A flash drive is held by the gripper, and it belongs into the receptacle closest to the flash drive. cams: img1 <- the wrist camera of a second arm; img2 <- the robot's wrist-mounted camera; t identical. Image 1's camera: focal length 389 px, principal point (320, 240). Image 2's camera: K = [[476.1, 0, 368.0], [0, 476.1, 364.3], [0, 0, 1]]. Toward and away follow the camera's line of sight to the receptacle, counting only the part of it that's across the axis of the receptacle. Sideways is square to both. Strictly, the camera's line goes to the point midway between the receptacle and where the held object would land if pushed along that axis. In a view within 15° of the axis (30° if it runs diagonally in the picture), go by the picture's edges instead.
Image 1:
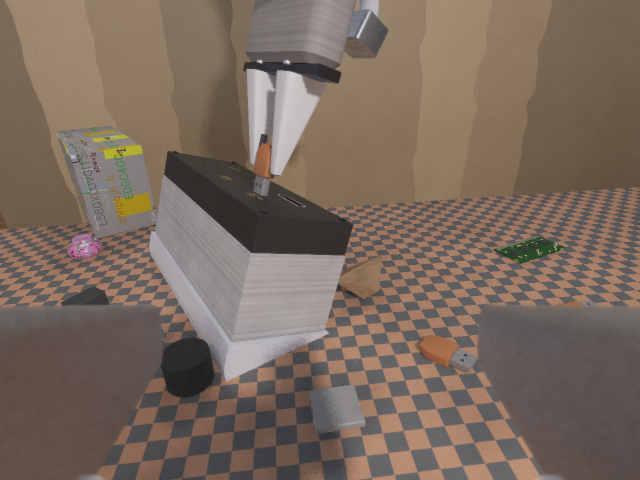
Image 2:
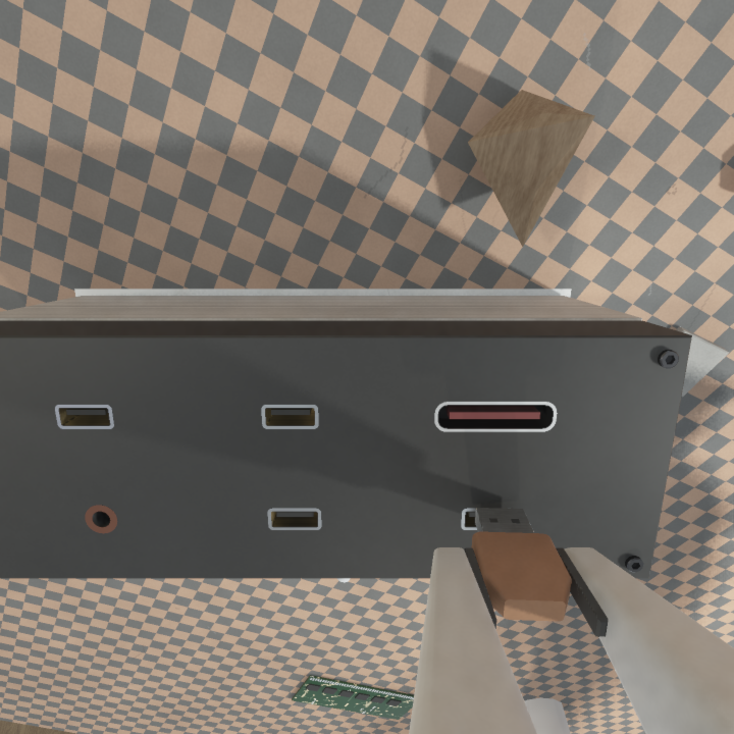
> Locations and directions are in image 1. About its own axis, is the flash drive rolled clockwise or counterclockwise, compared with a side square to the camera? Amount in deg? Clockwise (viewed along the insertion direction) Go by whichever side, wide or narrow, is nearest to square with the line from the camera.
Counterclockwise, 28°
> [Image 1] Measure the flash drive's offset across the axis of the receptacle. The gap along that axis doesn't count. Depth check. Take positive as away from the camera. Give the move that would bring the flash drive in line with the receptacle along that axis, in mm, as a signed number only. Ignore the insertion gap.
+0.6
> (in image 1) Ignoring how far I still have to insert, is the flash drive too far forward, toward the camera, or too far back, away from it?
It's too far forward.
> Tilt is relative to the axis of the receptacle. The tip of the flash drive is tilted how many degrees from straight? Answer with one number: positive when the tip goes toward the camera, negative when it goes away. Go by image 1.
+2°
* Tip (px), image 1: (260, 194)
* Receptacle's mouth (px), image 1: (254, 196)
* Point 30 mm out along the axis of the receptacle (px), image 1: (264, 150)
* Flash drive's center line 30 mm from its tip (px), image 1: (268, 147)
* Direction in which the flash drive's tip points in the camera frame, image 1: [-0.21, 0.95, 0.23]
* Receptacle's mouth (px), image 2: (488, 519)
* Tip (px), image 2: (498, 515)
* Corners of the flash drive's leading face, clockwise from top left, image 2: (475, 507), (523, 508), (521, 523), (474, 522)
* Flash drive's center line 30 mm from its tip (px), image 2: (531, 603)
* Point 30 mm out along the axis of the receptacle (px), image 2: (524, 604)
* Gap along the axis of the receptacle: 2.2 mm
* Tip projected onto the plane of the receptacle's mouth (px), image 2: (496, 510)
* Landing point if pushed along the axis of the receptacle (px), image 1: (259, 197)
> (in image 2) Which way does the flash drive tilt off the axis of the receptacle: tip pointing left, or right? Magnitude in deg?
Right, 3°
